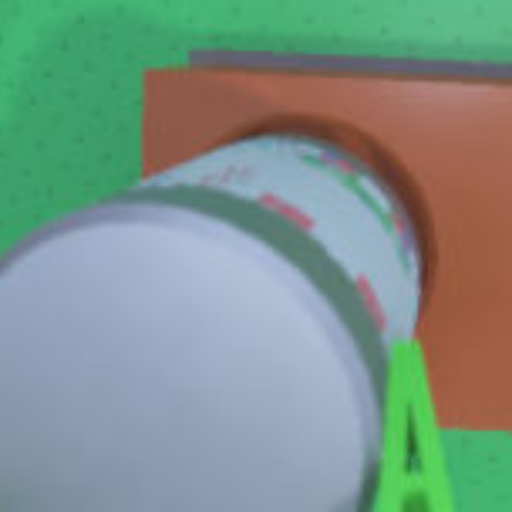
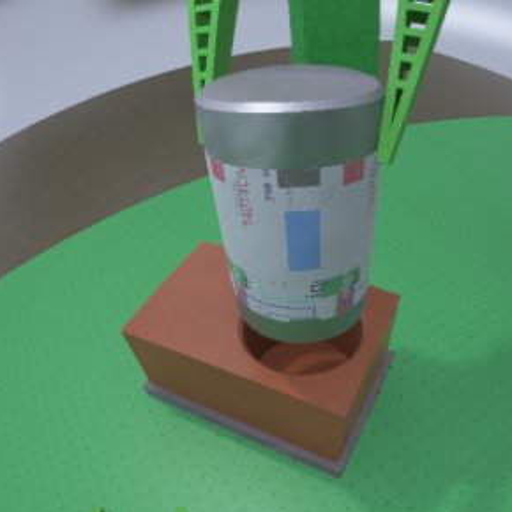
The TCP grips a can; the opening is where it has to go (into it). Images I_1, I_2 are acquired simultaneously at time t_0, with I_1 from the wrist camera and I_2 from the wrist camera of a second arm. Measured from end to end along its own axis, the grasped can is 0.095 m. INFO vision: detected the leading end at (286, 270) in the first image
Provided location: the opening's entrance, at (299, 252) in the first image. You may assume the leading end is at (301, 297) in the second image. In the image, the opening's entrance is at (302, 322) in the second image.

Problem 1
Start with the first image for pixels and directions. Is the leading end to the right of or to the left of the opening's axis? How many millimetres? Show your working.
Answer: Leading end at (286, 270), opening at (299, 252)
Gap along the axis ≈ 16.8 mm
Pushed straight in, it lands at (300, 254)
Its miss has a component of 0.9 px right
Scale that way ≈ 4.4 px/mm
Offset = 0.9 / 4.4 = 0.2 mm
=> right, 0.2 mm
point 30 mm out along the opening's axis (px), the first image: (273, 283)
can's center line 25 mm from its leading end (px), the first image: (262, 299)
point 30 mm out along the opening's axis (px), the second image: (300, 275)
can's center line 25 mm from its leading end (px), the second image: (299, 253)
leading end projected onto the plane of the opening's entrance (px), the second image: (302, 322)
